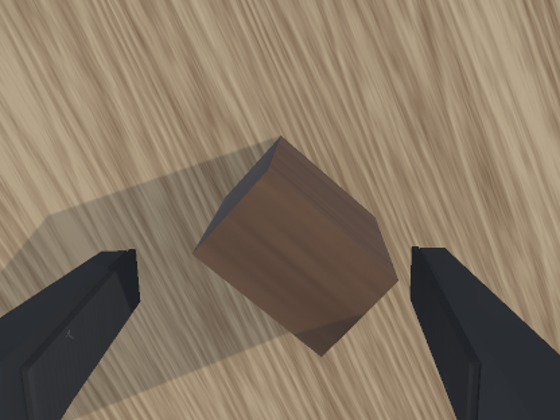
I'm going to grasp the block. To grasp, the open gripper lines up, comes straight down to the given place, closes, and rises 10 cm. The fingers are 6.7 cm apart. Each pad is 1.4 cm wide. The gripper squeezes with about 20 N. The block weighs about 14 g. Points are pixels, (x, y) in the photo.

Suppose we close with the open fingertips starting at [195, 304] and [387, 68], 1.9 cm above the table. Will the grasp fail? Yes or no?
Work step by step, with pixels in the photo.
Way in: clear.
The fingers overlap it by 1.3 cm from their tips.
Width at the pads: 2.3 cm
Once gripped, the pads press on it head-on.
Weight: about 14 g
Center of mass: [298, 232], 0.8 cm horizontally from the middle of where it's gripped
The pads can hold that.
Answer: No
